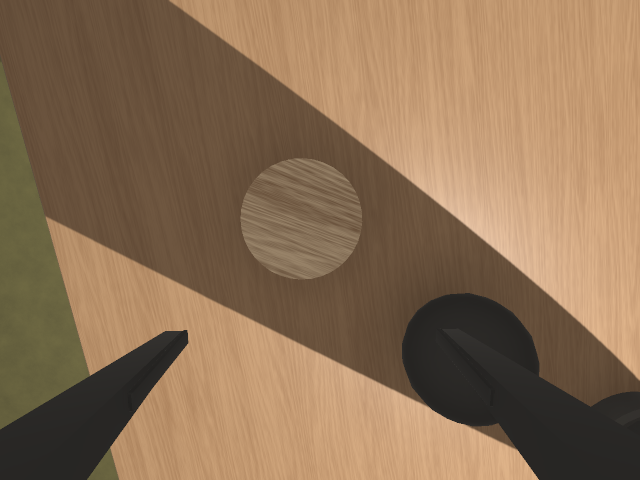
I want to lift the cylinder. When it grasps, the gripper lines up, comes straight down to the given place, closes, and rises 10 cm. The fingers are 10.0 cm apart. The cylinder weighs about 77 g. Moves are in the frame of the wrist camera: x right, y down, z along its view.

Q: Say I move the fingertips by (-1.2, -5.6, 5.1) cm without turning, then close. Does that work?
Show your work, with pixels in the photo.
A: Open fingertips: (202, 209) and (382, 209)
Their height above the table: 3.2 cm
Way in: clear.
The fingers overlap it by 0.6 cm from their tips.
Width at the pads: 6.5 cm
Once gripped, the pads press on it about 5° from head-on.
Weight: about 77 g
Center of mass: (302, 217), 0.6 cm horizontally from the middle of where it's gripped
The pads can hold that.
Answer: Yes

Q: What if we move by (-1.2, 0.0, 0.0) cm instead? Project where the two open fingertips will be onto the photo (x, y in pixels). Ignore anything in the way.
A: (158, 336) and (405, 334)

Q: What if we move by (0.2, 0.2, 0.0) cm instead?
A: (192, 341) and (439, 339)
